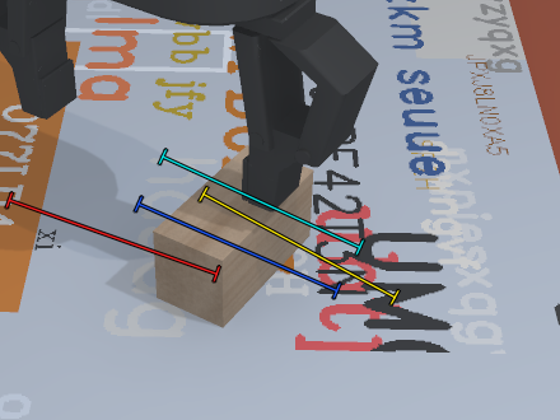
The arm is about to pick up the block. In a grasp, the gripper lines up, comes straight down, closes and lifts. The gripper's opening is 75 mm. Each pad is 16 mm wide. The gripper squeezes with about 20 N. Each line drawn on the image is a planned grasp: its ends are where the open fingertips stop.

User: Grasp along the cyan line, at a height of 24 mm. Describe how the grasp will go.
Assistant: It's held firmly, and lifts cleanly.
